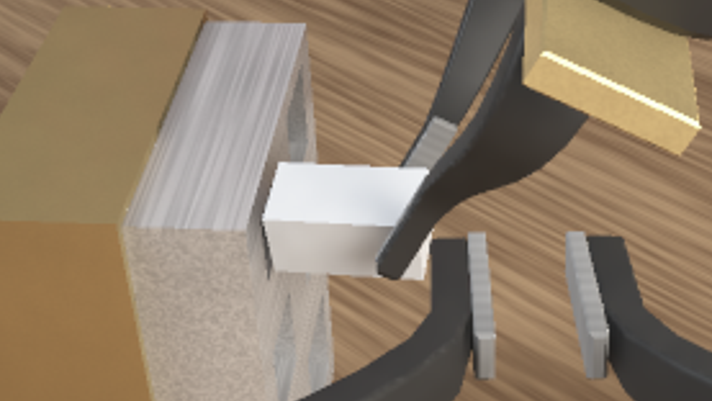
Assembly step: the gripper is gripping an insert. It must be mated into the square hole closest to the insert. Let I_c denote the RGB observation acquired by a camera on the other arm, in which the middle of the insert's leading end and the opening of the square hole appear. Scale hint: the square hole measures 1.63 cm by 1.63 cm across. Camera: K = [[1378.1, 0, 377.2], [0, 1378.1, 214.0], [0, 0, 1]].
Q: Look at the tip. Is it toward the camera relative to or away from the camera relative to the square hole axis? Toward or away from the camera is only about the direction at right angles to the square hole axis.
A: Toward

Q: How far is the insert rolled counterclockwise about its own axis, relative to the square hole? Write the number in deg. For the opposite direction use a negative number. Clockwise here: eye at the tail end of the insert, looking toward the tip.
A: 10

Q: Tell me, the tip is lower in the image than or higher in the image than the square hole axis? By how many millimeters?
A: Higher, 2.7 mm

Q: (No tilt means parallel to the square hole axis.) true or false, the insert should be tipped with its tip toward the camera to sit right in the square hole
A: true

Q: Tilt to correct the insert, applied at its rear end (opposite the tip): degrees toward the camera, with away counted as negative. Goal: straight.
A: -4°

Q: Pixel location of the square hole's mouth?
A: (271, 229)

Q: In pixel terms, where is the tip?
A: (277, 216)

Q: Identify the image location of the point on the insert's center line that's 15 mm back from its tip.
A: (347, 220)

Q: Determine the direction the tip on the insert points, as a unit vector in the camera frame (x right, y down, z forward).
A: [-0.98, -0.05, 0.18]

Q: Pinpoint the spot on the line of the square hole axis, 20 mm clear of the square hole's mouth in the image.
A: (362, 232)

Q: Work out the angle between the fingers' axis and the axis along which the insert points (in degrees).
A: 61°

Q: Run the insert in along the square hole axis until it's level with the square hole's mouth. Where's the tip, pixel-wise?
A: (262, 216)

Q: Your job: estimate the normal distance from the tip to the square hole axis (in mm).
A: 10.8 mm
